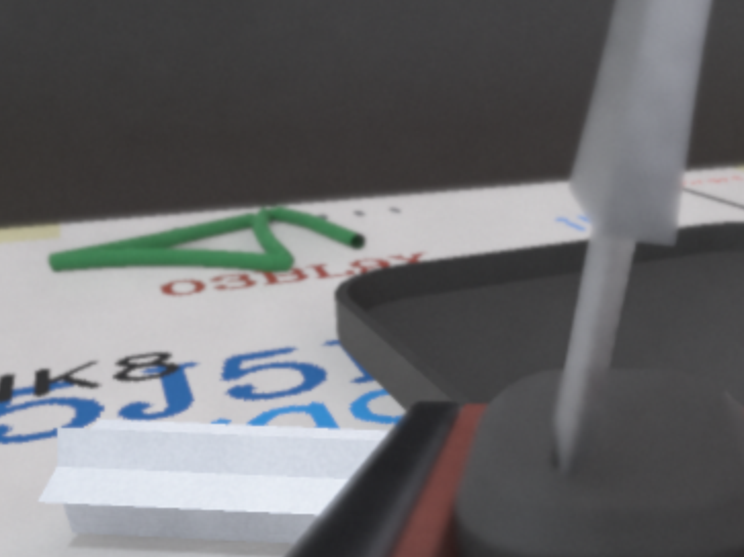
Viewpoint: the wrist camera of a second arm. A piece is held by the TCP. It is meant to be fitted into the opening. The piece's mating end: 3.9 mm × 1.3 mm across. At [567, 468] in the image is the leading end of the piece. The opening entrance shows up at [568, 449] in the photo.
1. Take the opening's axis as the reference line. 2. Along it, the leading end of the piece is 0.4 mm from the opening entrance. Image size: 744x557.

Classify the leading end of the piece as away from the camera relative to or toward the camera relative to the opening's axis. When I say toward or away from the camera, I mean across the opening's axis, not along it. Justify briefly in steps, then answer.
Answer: Tip at [567, 468], opening at [568, 449]
Gap along the axis ≈ 0.4 mm
Pushed straight in, it lands at [567, 475]
Its miss has a component of 25.7 px toward the camera
Scale that way ≈ 8.82 px/mm
Offset = 25.7 / 8.82 = 2.9 mm
Final answer: toward
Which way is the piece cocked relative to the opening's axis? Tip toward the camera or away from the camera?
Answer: away
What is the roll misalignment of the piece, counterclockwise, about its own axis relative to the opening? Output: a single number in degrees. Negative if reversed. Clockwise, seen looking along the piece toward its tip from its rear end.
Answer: 13
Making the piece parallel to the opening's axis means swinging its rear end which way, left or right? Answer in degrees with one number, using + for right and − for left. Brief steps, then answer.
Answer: Tip at [567, 468]
20 mm back along its center line: [640, 104]
If it were straight, that would be at [566, 95]
The difference has a component of 73.3 px right
At about 20.91 px/mm, that's 73.3 / 20.91 = 3.5 mm
Its rear end leans asin(3.5 / 20) = 10° that way, so its tip points left
Final answer: -10
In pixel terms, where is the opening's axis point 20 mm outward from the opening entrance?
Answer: [567, 96]
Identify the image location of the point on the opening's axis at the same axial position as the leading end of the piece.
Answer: [568, 443]
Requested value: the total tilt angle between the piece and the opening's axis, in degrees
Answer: 10
